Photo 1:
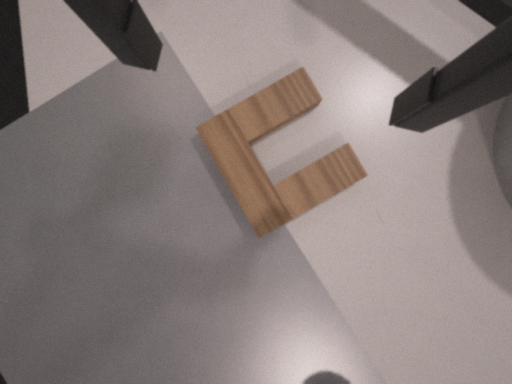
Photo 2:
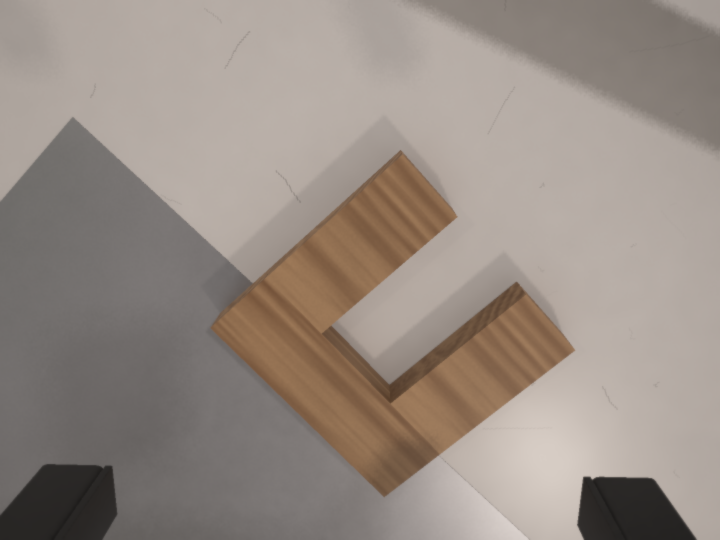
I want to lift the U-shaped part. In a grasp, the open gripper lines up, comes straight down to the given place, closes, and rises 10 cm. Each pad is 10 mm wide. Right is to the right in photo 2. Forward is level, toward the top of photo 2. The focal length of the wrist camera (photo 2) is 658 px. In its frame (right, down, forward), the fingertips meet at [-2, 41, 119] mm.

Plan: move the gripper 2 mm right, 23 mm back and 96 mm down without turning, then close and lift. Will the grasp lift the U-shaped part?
No

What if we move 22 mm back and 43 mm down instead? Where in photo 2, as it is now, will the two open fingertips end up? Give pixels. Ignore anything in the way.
[187, 462] and [520, 470]
